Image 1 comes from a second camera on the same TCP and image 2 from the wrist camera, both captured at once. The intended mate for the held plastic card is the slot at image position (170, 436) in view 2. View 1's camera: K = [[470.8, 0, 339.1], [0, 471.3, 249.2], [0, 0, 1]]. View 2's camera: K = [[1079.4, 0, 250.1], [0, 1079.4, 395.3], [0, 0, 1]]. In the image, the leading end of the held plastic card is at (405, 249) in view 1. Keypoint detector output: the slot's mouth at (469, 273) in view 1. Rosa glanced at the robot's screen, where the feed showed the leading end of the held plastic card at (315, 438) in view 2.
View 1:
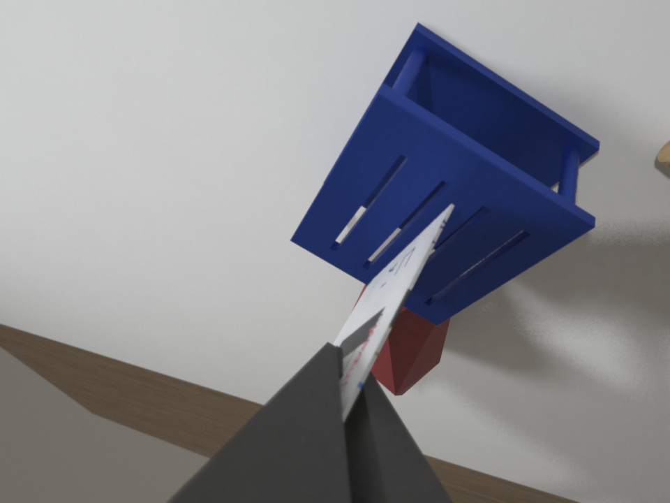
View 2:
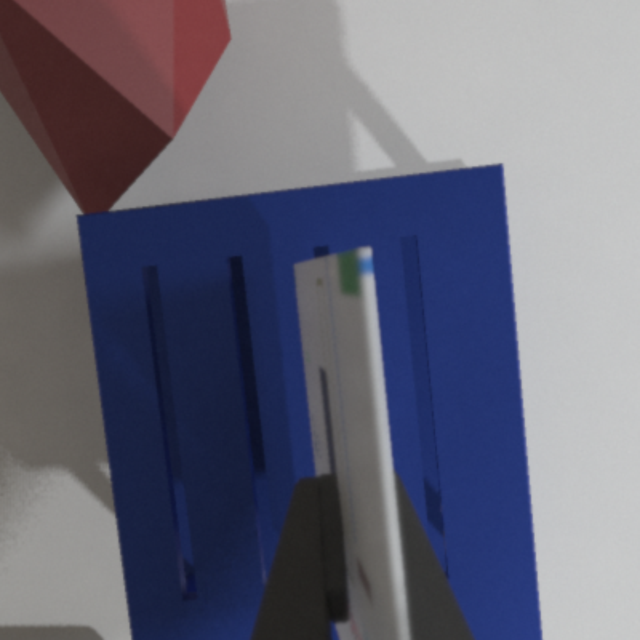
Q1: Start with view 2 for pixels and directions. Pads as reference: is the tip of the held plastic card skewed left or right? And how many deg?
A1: Left, 7°

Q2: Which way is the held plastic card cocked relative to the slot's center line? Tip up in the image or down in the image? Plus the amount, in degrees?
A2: Down, 1°

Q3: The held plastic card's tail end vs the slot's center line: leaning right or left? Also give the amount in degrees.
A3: Right, 7°

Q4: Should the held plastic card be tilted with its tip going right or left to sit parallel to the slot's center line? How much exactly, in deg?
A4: Right, 7°

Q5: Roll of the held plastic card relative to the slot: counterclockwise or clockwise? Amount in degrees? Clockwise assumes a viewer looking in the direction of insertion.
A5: 0°

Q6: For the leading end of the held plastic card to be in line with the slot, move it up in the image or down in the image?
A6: Down

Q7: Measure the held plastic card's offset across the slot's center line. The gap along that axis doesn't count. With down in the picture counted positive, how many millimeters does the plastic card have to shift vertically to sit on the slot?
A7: 1.2 mm
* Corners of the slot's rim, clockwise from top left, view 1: (423, 302), (523, 230), (530, 234), (429, 306)
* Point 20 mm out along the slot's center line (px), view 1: (456, 322)
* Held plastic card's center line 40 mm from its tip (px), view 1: (349, 350)
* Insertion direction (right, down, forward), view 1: [0.36, -0.73, 0.58]
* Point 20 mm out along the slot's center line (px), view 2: (146, 459)
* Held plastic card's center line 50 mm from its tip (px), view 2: (349, 505)
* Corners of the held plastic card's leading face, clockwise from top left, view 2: (294, 273), (300, 273), (334, 597), (329, 598)
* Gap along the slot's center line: 6.5 mm
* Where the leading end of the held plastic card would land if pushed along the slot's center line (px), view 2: (316, 431)
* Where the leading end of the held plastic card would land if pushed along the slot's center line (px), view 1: (411, 235)
